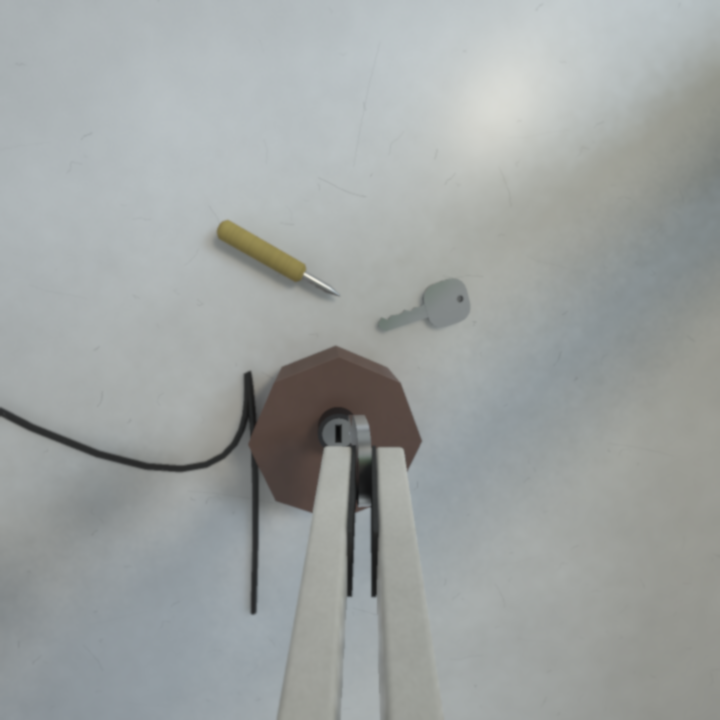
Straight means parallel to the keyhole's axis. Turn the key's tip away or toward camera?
toward
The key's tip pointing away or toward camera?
away
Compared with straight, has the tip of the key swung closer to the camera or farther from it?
farther
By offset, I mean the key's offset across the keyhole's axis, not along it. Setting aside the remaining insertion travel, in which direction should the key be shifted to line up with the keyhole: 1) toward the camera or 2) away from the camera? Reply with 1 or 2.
2
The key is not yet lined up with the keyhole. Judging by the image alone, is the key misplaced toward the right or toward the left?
Toward the right
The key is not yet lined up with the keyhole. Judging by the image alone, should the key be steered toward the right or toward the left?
Toward the left
